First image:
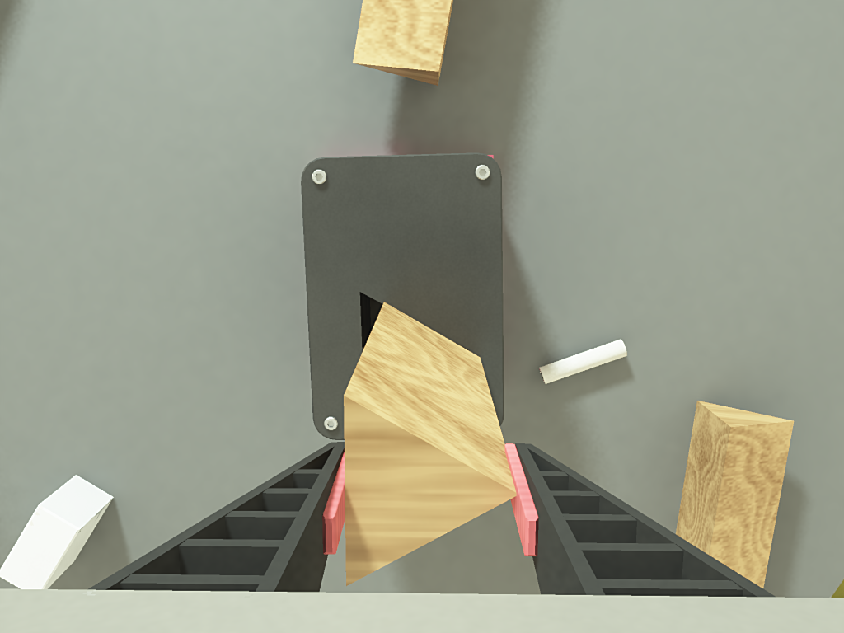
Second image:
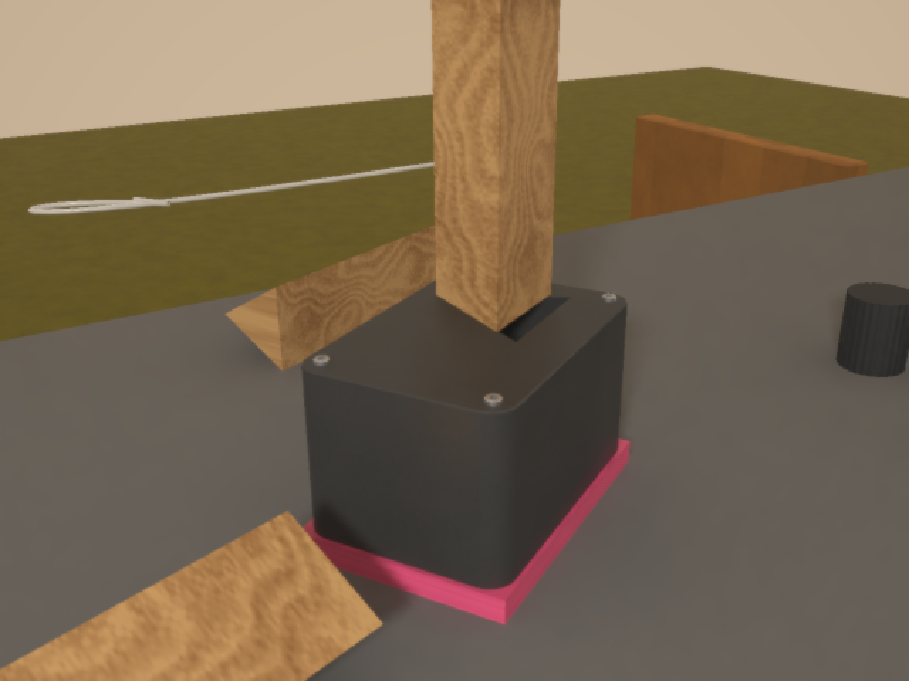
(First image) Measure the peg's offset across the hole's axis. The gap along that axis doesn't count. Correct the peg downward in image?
No

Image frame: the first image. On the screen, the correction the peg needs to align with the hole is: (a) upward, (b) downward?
(a) upward

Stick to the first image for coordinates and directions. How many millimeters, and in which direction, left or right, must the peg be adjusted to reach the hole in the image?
5.3 mm, left

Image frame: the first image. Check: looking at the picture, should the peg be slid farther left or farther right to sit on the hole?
Farther left

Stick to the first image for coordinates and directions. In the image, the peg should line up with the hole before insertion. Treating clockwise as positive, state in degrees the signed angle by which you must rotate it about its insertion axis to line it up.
-2°

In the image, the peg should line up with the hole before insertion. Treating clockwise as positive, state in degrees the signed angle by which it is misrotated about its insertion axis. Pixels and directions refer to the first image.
+2°
